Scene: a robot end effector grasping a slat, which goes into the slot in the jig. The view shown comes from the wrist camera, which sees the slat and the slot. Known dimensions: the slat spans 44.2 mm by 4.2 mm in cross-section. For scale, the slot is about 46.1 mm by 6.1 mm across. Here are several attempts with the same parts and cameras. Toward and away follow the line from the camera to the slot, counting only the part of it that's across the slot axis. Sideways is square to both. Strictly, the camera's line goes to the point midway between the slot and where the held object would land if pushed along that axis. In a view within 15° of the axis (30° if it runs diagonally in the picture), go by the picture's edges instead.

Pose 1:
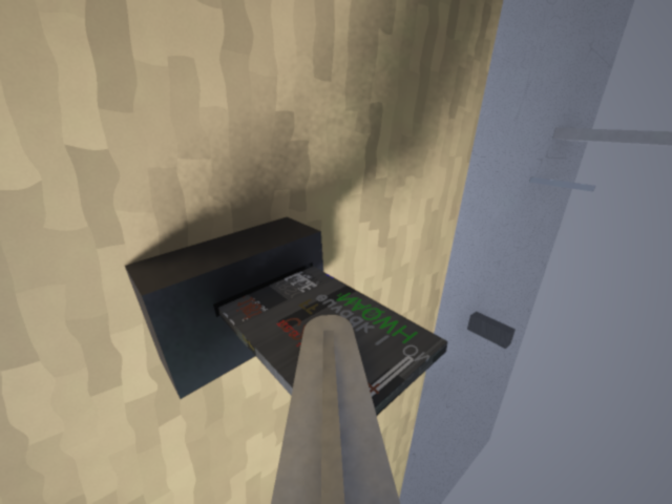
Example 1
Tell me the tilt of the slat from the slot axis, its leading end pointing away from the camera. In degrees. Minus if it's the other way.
0
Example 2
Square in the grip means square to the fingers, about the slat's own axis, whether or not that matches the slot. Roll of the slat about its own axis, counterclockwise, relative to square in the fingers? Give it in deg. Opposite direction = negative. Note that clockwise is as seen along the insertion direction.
0
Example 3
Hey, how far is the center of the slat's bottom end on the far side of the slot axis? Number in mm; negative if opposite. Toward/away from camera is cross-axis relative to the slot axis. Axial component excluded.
0.0
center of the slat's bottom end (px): (271, 289)
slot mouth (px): (268, 287)

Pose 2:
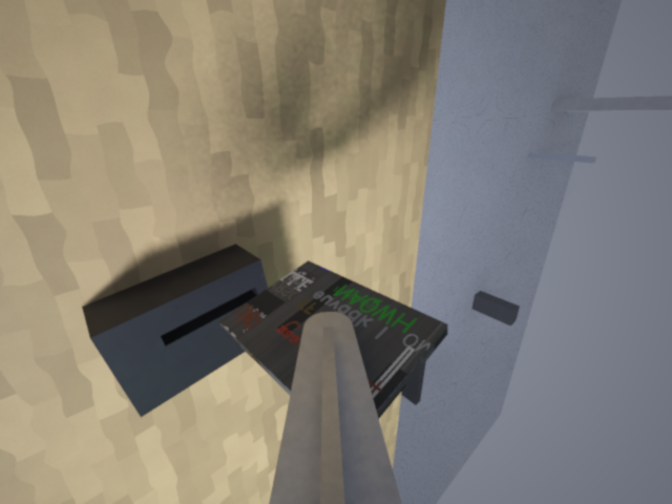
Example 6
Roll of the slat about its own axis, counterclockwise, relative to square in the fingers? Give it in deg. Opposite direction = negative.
+11
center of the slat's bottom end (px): (268, 291)
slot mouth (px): (214, 314)

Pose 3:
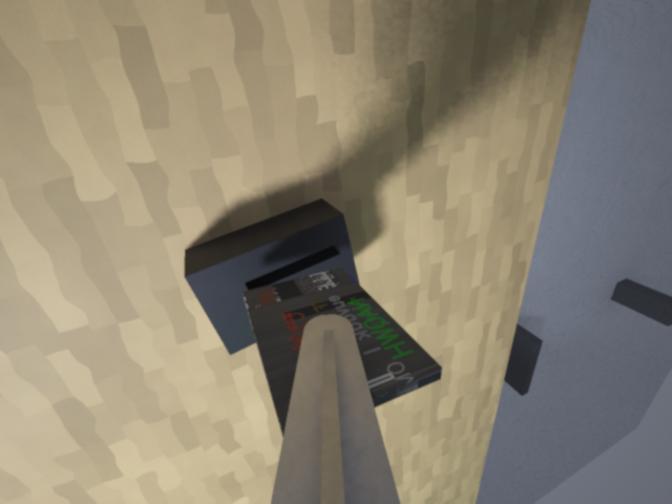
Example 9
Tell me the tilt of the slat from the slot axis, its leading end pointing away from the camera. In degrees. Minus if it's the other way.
+2
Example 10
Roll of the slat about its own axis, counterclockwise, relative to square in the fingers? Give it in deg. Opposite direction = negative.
0
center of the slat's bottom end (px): (295, 282)
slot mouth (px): (295, 267)
